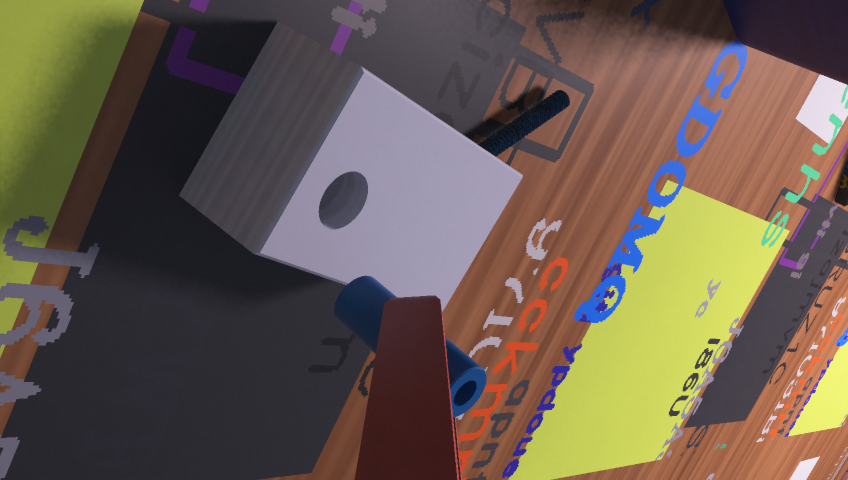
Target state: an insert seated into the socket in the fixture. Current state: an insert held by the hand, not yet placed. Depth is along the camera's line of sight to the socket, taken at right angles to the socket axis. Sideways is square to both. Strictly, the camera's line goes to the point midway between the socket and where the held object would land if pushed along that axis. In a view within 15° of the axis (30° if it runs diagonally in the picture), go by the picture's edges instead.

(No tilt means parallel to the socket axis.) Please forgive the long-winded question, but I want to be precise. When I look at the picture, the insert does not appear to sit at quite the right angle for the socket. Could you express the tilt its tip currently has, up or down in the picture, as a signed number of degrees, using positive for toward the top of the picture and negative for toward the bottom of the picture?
+3°
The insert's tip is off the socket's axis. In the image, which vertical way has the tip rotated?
Up
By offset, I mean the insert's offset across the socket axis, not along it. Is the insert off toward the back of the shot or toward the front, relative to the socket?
Toward the back
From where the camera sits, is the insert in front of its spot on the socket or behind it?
behind
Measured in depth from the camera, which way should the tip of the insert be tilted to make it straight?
Toward the camera
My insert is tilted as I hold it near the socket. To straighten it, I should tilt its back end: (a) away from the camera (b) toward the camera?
a
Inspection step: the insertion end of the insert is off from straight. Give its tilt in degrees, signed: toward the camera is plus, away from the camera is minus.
-2°
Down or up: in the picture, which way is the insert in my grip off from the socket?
down
